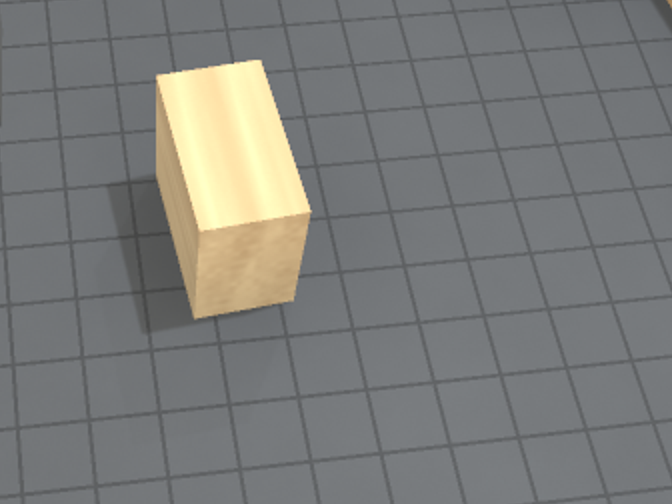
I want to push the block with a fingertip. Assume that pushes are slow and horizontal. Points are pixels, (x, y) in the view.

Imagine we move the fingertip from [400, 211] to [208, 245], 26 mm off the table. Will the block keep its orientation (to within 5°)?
No
